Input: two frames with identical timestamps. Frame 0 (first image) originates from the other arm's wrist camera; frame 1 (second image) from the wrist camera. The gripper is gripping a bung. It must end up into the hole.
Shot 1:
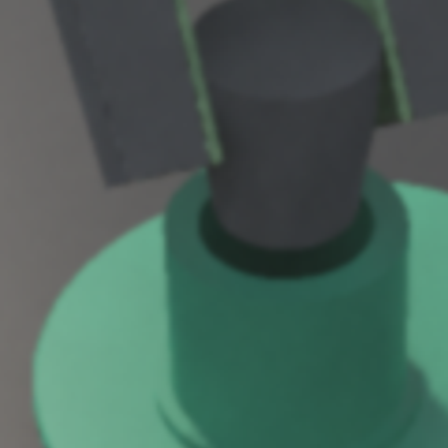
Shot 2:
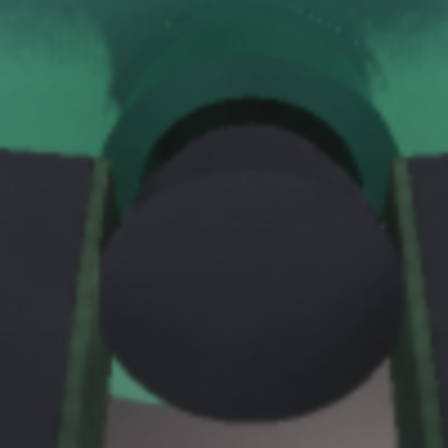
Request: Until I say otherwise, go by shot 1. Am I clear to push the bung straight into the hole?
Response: Yes. It's lined up and straight, so push it straight in.
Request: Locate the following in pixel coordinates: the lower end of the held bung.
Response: [285, 202]
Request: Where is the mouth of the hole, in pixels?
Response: [285, 222]
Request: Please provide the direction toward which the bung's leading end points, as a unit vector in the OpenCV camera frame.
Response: [0.08, 0.79, 0.61]
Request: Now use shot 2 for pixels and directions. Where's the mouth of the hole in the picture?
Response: [250, 197]
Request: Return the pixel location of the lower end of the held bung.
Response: [250, 207]
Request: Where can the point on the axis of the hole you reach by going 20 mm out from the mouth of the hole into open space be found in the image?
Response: [250, 274]
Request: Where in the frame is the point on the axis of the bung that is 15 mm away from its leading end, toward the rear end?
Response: [250, 264]
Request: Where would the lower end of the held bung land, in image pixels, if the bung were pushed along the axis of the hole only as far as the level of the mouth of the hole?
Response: [250, 197]
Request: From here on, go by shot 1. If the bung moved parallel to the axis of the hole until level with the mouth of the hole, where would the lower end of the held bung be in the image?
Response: [285, 222]
